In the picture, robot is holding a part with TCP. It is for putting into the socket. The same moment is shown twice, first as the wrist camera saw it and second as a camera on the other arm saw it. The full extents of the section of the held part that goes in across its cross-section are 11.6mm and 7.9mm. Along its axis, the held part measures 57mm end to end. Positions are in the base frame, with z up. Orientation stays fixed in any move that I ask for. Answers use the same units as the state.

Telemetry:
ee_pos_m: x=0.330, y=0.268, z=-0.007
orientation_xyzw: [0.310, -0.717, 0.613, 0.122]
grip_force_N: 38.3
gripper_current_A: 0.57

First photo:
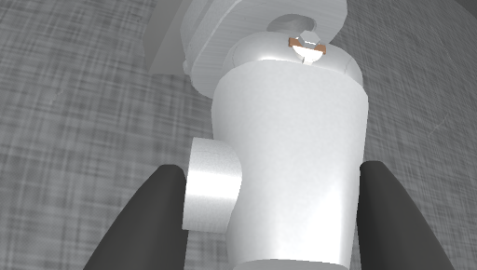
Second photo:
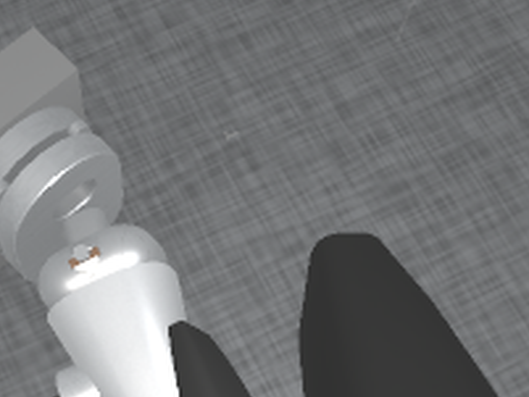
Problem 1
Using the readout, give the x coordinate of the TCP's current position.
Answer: 0.330 m
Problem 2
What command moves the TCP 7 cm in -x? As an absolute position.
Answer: x=0.260, y=0.268, z=-0.007
